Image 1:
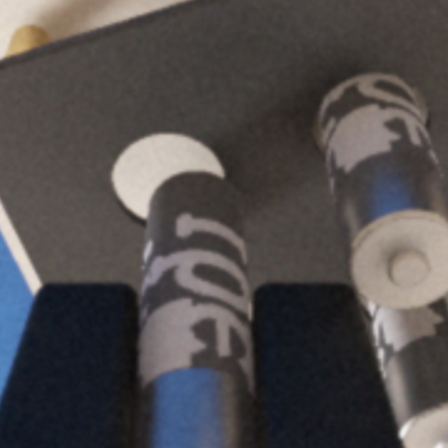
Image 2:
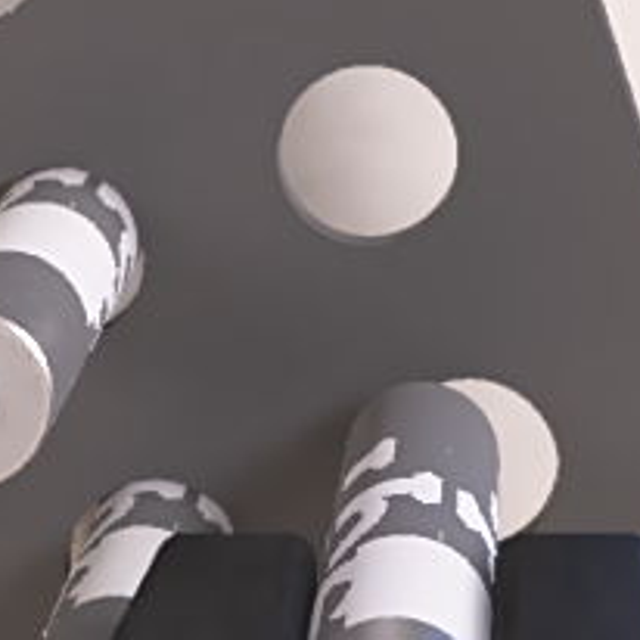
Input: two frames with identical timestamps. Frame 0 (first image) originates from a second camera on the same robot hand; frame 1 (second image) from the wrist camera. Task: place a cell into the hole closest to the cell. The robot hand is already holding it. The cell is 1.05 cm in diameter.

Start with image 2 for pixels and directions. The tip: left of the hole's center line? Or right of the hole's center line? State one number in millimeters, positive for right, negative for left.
-3.2
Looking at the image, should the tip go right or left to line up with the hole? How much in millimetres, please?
Right, 3.2 mm
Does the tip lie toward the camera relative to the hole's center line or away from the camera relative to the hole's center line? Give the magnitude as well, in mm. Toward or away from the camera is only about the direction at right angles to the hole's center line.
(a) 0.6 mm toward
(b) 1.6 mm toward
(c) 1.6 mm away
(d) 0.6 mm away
b
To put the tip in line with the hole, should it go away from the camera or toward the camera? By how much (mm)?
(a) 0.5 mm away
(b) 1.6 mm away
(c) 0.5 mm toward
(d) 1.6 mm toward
b
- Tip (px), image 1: (195, 210)
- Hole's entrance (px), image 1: (168, 185)
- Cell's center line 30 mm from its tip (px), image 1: (195, 390)
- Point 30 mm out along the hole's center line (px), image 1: (160, 357)
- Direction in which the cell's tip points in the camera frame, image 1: [0.00, -0.61, 0.79]
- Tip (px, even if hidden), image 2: (422, 456)
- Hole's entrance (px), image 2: (468, 469)
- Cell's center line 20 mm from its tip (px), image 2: (406, 597)
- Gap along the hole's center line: 2.3 mm
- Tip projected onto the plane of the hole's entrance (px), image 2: (424, 442)
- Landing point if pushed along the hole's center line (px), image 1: (195, 199)
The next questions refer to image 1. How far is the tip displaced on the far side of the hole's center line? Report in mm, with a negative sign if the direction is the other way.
1.7
